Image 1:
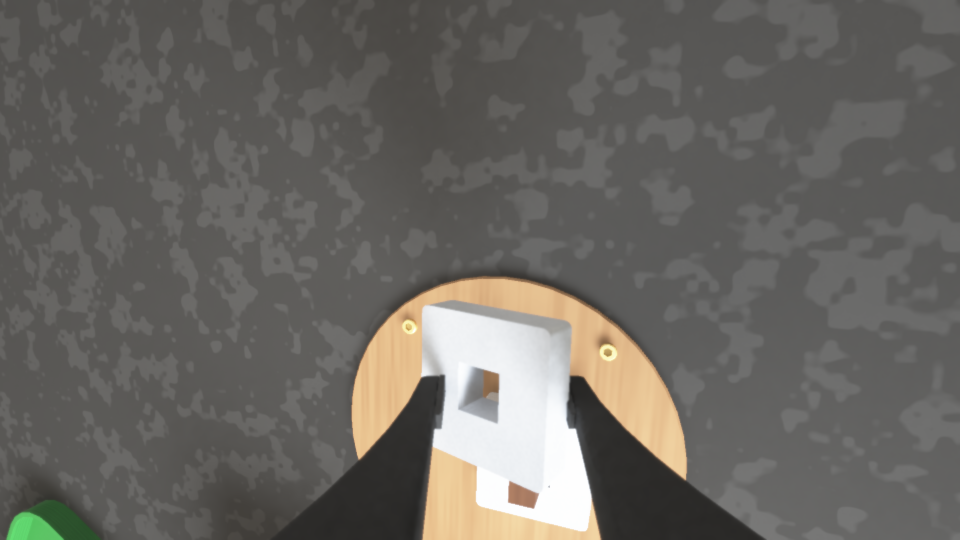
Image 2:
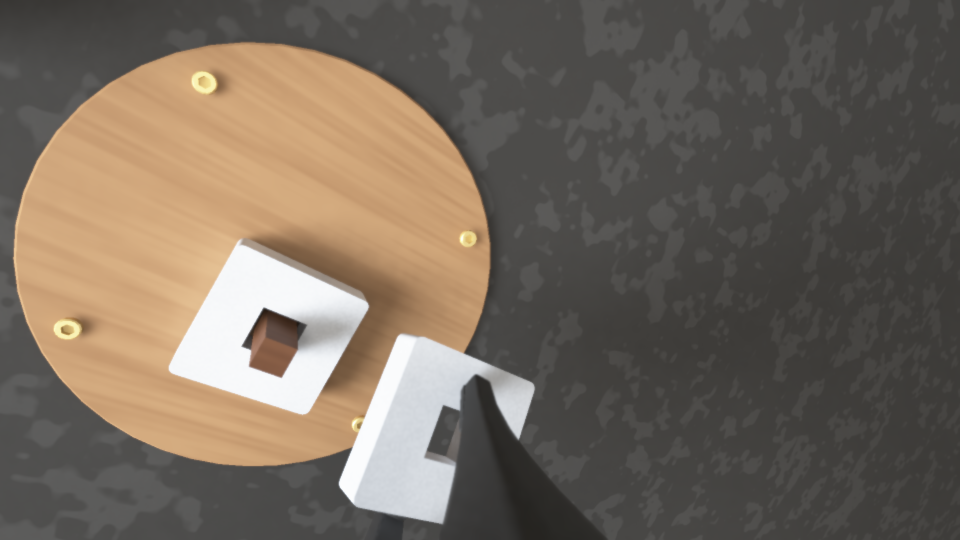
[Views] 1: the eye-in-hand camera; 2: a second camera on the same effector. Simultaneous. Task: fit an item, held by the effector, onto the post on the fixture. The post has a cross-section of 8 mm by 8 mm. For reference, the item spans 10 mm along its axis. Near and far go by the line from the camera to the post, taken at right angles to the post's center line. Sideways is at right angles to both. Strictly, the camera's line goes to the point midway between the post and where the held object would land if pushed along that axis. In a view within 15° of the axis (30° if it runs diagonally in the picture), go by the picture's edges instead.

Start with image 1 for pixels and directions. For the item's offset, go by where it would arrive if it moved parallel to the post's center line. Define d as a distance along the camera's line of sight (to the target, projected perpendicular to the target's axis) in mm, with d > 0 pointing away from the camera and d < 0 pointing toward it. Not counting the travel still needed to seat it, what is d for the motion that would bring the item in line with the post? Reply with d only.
35.4
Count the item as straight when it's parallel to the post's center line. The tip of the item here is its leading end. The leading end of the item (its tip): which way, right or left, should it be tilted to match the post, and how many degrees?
Left, 18°
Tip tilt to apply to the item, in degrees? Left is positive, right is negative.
+18°
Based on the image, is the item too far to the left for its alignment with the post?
Yes
